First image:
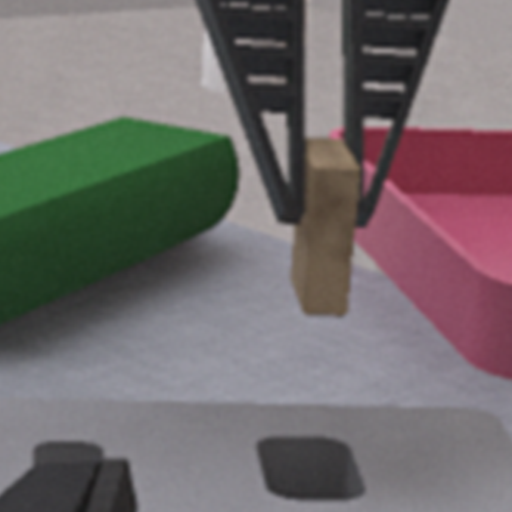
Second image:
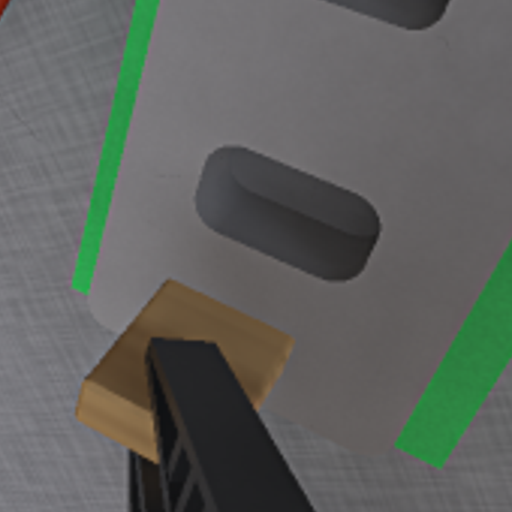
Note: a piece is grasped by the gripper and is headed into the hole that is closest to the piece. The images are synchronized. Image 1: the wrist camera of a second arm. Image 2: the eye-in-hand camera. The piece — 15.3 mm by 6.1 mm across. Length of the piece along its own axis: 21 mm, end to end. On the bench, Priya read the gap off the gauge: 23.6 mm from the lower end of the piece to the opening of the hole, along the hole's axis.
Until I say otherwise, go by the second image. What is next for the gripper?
It's lined up and straight, so guide it straight in.
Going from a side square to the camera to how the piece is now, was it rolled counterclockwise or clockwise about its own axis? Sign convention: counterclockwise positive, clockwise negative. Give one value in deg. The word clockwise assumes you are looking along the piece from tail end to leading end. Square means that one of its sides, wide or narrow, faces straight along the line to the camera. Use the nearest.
12
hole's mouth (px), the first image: (309, 467)
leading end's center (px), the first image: (318, 299)
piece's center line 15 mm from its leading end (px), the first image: (326, 191)
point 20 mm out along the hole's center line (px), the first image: (319, 330)
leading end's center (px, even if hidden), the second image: (225, 323)
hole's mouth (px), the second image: (283, 214)
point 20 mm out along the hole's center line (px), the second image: (220, 299)
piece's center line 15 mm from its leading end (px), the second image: (166, 404)
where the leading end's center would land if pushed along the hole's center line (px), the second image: (299, 219)
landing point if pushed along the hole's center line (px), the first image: (306, 461)
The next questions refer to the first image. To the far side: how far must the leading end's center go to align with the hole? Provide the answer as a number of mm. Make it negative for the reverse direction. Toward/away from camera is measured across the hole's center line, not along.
-2.0
